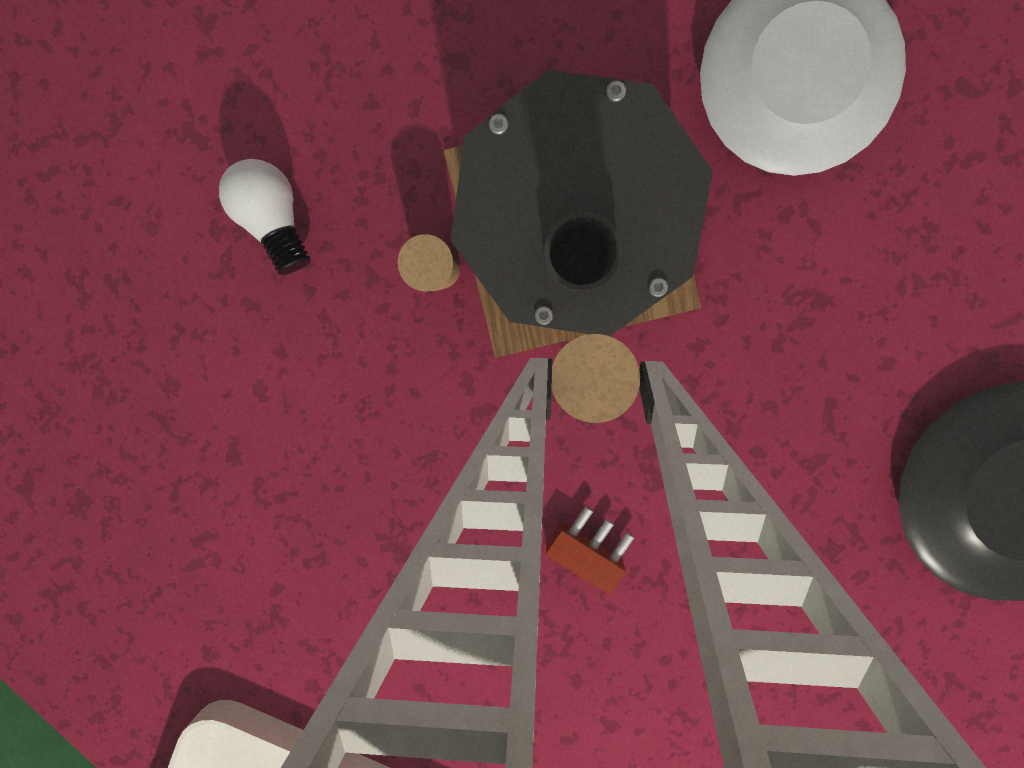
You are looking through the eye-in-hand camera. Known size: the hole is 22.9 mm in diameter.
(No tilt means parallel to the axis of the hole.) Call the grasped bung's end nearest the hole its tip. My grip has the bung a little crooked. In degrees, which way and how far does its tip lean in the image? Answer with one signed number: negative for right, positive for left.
-9°

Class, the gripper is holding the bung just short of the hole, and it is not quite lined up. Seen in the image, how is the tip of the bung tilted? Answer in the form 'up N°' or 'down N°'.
down 2°

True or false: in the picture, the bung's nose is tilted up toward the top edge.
False

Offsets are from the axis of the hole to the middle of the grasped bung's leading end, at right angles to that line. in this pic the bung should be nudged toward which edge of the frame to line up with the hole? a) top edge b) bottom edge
a

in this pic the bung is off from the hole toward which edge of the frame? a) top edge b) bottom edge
b

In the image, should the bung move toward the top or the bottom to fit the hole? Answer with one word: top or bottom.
top

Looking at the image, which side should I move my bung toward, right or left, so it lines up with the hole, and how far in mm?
Left, 6 mm

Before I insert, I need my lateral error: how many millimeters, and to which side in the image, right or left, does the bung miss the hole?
6 mm, right
